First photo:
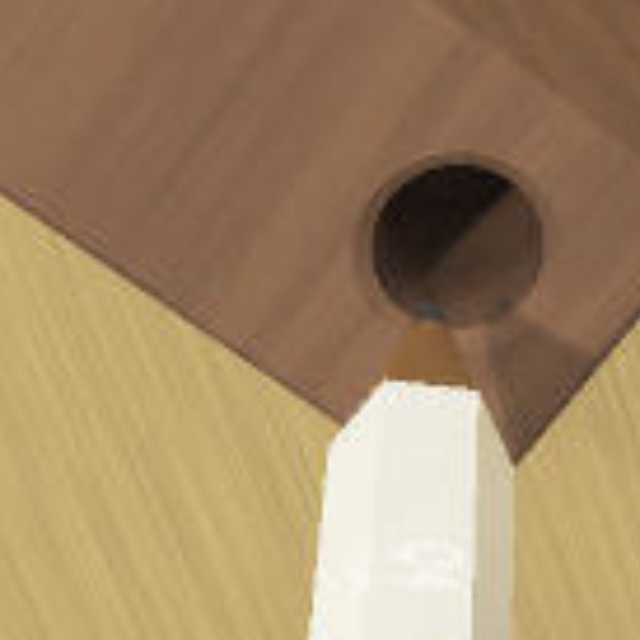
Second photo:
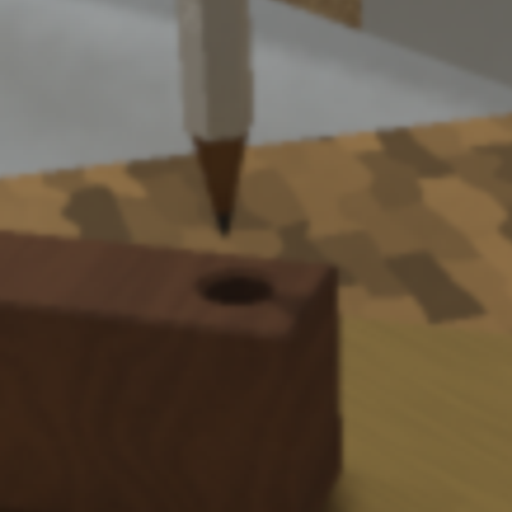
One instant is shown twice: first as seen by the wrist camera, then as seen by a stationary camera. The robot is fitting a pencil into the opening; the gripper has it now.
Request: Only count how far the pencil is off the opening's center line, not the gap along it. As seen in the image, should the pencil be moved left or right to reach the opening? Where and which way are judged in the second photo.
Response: Right
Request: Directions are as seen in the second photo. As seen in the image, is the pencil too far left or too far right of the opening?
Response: Too far left
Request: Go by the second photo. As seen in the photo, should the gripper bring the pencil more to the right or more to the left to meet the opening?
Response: It should bring it more to the right.
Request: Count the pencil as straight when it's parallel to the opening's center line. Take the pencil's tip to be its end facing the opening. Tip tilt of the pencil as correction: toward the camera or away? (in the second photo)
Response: As correction, the tip should be tilted 4° toward the camera.
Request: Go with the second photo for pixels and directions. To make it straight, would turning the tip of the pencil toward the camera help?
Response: Yes
